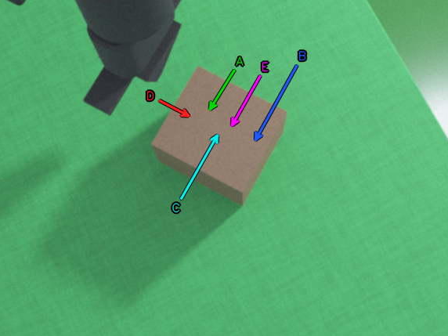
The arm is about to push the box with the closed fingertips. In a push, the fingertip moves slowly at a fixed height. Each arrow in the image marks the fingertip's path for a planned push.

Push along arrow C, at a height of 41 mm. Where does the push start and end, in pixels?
From [181, 198] to [217, 135]

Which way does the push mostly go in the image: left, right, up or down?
up

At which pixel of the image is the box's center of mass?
[220, 137]

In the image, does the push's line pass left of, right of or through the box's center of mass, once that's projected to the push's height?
Through it

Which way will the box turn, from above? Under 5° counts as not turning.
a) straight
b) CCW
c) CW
a
